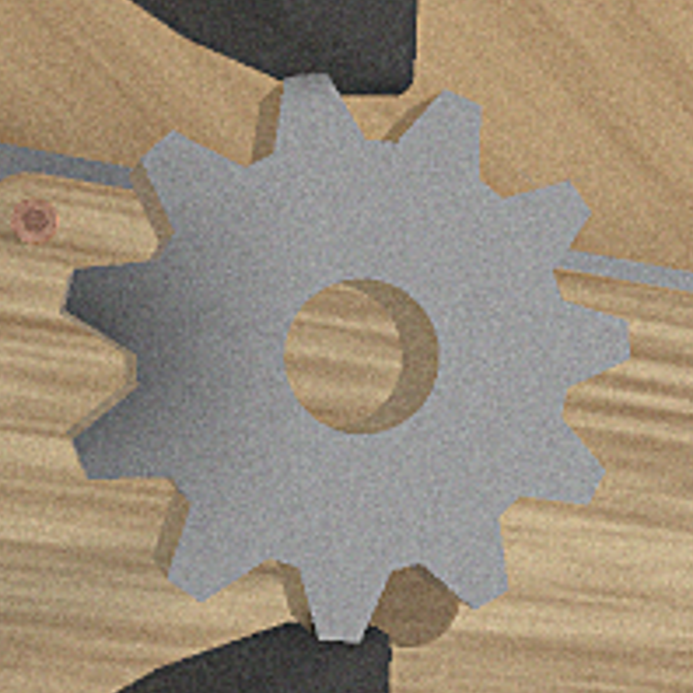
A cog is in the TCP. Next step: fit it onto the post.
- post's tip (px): [413, 598]
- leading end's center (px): [331, 355]
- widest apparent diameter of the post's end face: 87 px
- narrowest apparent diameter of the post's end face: 82 px
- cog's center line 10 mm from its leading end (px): [356, 356]
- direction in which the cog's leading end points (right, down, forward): [-0.37, 0.00, 0.93]
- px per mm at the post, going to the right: 11.0
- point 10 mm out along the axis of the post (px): [440, 615]
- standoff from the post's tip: 13.1 mm
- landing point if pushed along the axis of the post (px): [303, 355]
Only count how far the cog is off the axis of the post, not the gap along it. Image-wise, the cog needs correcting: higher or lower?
Lower
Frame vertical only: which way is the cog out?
Toward the top
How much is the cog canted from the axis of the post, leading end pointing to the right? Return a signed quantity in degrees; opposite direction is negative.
0
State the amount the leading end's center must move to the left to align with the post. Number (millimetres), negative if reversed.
-9.7
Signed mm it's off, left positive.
9.7 mm
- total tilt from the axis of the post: 0 degrees
